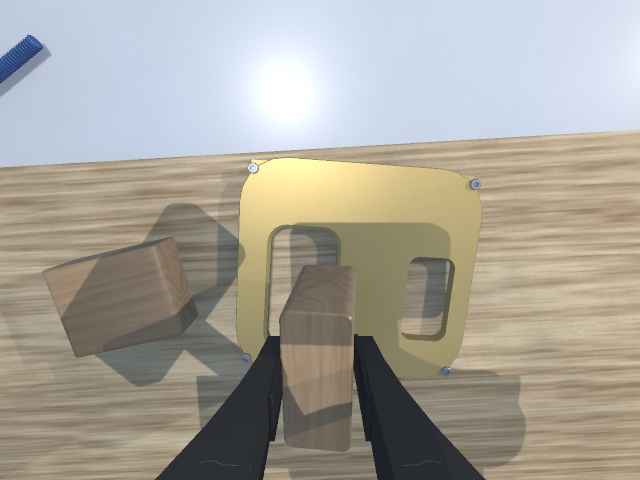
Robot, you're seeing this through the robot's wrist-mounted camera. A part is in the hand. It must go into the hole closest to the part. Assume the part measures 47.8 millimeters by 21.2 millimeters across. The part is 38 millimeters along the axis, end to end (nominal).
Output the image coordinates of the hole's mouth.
[301, 291]
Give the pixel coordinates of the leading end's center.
[328, 320]
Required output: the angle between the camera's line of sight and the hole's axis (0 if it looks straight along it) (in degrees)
20
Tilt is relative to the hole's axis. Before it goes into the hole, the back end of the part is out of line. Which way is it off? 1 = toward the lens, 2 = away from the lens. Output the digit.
2
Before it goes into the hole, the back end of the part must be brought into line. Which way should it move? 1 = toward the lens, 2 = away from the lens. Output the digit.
1
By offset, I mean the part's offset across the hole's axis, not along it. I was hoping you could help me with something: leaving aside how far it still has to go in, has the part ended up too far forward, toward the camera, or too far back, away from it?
back
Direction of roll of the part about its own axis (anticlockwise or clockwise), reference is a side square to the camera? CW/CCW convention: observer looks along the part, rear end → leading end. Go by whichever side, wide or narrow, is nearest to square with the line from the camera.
anticlockwise
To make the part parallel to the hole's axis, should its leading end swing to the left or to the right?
left
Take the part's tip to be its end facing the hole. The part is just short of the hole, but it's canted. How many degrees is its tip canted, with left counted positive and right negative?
-6°
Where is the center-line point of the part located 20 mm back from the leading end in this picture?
[323, 349]
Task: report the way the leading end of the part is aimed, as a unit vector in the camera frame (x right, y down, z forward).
[0.11, -0.26, 0.96]
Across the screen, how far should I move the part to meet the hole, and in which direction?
12 mm to the left
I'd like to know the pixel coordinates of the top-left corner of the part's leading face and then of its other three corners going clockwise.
[302, 265], [354, 267], [352, 372], [304, 368]
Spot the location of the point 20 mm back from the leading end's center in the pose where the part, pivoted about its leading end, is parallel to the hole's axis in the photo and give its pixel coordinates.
[329, 345]
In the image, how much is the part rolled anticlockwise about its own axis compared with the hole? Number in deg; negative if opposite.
4
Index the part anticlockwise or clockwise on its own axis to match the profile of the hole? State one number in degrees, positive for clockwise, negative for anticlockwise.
4
